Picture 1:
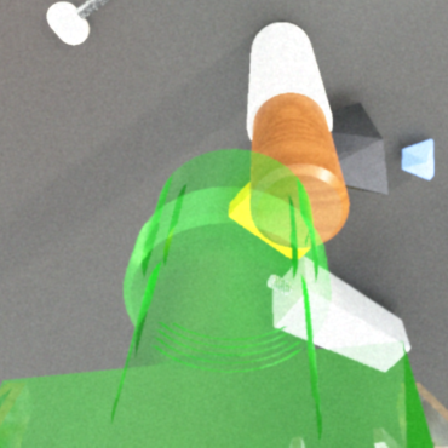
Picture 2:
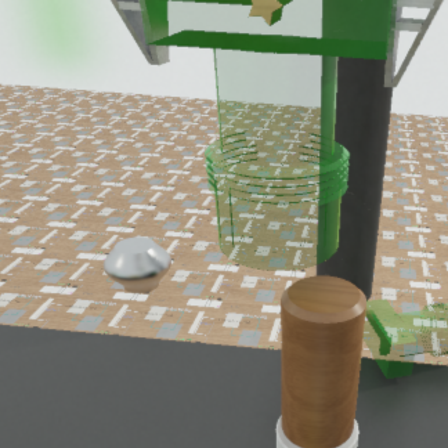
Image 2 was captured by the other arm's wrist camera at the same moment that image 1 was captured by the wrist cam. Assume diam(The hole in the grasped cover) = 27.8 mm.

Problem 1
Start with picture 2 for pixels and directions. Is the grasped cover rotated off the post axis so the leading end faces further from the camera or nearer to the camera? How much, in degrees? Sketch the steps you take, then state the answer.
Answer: Leading end at (279, 242)
50 mm back along its center line: (276, 59)
If it were straight, that would be at (278, 58)
The difference has a component of 0.7 px nearer to the camera
At about 0.63 px/mm, that's 0.7 / 0.63 = 1.1 mm
Its rear end leans asin(1.1 / 50) = 1° that way, so its leading end points further from the camera
Answer: 1° further
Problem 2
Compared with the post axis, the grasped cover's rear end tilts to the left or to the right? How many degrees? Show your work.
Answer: Leading end at (279, 242)
50 mm back along its center line: (276, 59)
If it were straight, that would be at (278, 58)
The difference has a component of 2.0 px to the left
At about 4.07 px/mm, that's 2.0 / 4.07 = 0.5 mm
Its rear end leans asin(0.5 / 50) = 1° that way, so its leading end points to the right
Answer: 1° left
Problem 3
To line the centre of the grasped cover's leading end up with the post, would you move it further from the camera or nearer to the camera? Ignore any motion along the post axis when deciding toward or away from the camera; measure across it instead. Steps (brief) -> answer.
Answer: Picture 2: leading end at (279, 242), post at (324, 293)
Picture 1: leading end at (234, 216), post at (299, 212)
Let g be the gap along the axis, d the offset away from picture 2's camera, and s the offset to the right in picture 2
s ≈ -13.7 mm
In picture 2 it looks 14.7 mm out along the axis: 0.86 g + 0.51 d + 0.03 s = 14.7
In picture 1 it looks -0.6 mm out along the axis: 0.54 g - 0.83 d - 0.12 s = -0.6
Solving: g = 11.5 mm, d = 10.2 mm
Answer: Nearer
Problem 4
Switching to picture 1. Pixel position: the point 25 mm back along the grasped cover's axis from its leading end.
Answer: (228, 291)
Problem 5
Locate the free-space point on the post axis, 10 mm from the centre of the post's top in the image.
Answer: (302, 234)
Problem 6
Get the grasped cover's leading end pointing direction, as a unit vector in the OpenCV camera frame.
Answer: [0.00, -0.45, 0.89]
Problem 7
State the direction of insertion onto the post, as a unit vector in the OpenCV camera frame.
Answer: [0.00, -0.43, 0.90]
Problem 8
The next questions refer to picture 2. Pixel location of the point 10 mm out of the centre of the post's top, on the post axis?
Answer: (325, 263)
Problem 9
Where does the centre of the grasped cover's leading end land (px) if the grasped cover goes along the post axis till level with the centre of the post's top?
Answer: (279, 275)
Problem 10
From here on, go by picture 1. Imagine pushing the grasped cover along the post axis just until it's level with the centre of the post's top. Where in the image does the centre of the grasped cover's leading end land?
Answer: (236, 191)
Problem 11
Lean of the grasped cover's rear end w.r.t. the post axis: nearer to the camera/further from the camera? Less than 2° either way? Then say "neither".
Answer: neither
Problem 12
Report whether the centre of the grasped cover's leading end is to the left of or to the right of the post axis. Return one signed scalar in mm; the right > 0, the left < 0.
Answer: -15.8
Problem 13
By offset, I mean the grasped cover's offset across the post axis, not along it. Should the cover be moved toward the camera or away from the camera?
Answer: away from the camera
